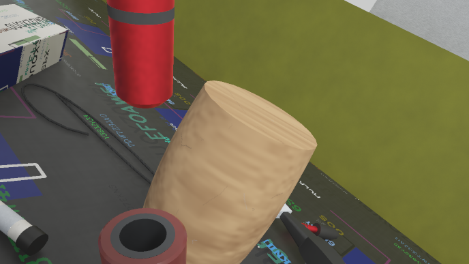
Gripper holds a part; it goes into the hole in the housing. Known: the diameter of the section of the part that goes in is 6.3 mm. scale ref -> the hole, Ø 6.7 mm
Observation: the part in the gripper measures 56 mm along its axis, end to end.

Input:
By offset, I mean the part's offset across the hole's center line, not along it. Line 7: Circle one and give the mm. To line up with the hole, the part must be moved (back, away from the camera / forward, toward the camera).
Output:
Forward, toward the camera, 2 mm

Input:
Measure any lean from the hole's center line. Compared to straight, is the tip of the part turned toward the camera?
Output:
No

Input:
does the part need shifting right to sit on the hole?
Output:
no
